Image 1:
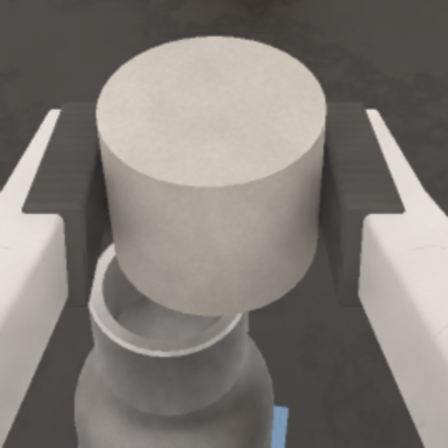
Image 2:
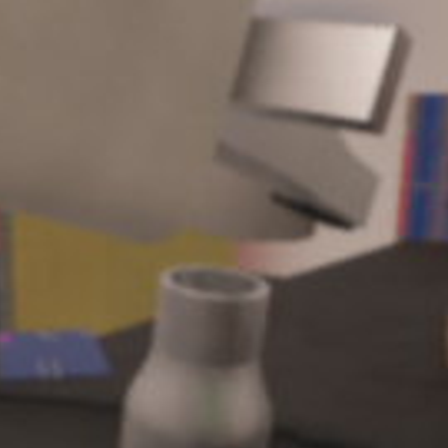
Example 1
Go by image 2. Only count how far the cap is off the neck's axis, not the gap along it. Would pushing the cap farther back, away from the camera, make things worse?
No

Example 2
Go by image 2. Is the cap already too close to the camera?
Yes

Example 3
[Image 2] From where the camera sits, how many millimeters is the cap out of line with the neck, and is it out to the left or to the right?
6.5 mm, to the right

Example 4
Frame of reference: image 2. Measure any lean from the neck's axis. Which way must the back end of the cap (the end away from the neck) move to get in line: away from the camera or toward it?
Toward it
